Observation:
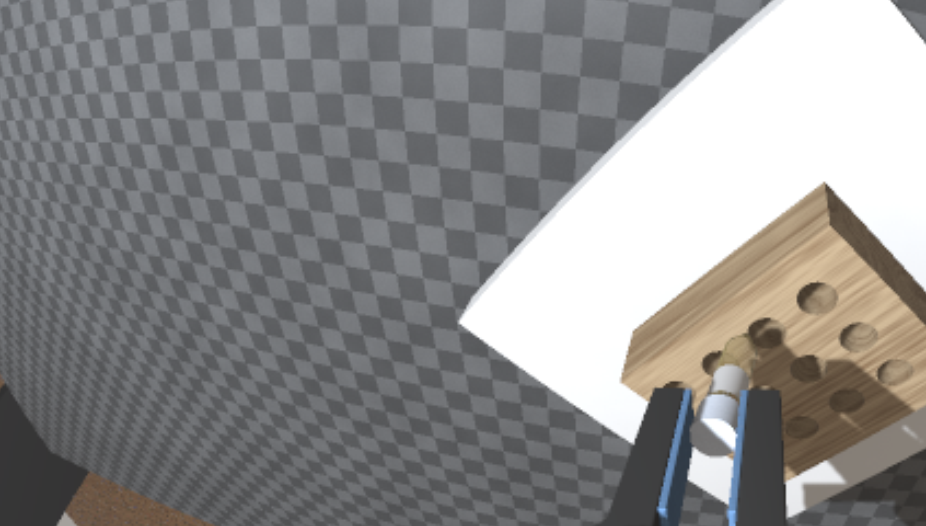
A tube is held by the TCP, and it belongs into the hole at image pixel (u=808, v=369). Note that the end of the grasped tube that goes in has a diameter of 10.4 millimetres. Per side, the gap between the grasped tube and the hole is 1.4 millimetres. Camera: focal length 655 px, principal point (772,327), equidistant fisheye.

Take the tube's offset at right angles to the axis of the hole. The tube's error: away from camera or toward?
Toward the camera.
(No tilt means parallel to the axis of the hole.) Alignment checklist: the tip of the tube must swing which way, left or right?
left
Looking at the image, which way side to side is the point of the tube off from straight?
Right
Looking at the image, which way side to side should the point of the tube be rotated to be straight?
Left
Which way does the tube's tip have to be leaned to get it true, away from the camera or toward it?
Toward
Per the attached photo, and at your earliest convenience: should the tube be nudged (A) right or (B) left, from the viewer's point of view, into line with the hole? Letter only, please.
A
